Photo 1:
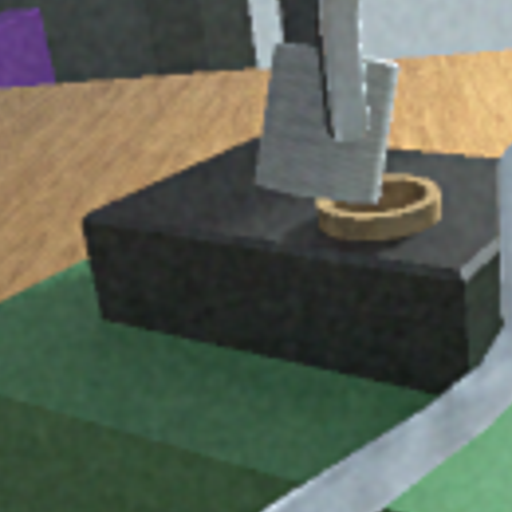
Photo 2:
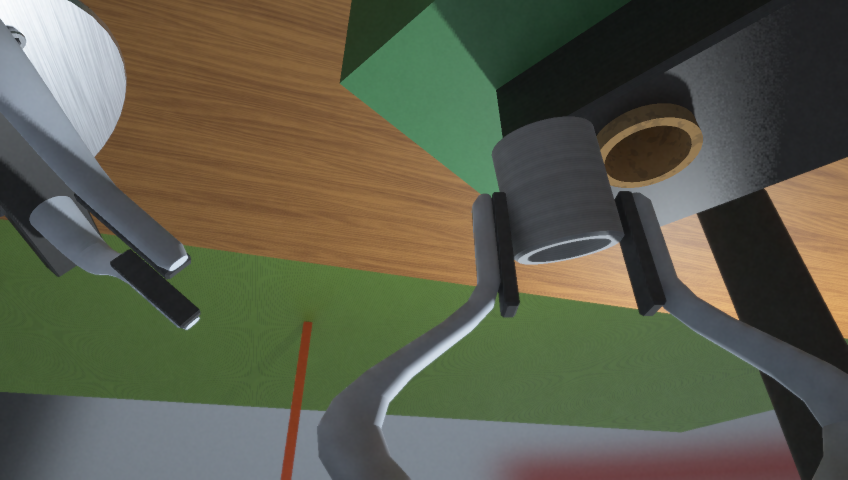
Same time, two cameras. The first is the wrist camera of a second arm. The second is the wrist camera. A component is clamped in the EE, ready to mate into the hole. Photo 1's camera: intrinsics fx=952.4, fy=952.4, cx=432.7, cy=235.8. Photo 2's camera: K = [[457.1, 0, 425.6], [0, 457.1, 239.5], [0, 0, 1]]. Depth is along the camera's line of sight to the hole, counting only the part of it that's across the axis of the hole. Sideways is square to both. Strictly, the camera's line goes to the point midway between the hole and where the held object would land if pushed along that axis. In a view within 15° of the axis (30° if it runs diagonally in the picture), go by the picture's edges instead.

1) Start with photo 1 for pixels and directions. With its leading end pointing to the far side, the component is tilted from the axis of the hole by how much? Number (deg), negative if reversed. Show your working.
If it were straight, the component would be seen about 71° from end-on
It's seen about 84° from end-on
Its rear end leans 84 - 71 = 13° to the far side, so its leading end points to the near side
Answer: -13
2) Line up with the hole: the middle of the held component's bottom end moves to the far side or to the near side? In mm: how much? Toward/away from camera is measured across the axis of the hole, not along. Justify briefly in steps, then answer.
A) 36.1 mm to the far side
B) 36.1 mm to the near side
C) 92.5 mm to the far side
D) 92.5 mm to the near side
Photo 1: leading end at (317, 191), hole at (378, 195)
Photo 2: leading end at (541, 143), hole at (646, 156)
Let g be the gap along the axis, d the offset away from photo 1's camera, and s the offset to the right in photo 1
s ≈ -10.7 mm
In photo 1 it looks 1.5 mm out along the axis: 0.94 g + 0.33 d + 0.01 s = 1.5
In photo 2 it looks -16.6 mm across the axis (right is positive): 0.68 d - 0.74 s = -16.6
Solving: g = 14.4 mm, d = -36.1 mm
Answer: A
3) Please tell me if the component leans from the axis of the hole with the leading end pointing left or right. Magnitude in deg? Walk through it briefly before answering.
Leading end at (317, 191)
10 mm back along its center line: (326, 129)
If it were straight, that would be at (310, 130)
The difference has a component of 16.0 px right
At about 6.38 px/mm, that's 16.0 / 6.38 = 2.5 mm
Its rear end leans asin(2.5 / 10) = 14° that way, so its leading end points left
Answer: 14 degrees left
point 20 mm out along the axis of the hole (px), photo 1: (369, 98)
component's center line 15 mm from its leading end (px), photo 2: (559, 215)
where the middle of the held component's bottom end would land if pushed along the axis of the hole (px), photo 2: (531, 94)
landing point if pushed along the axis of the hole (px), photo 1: (326, 273)
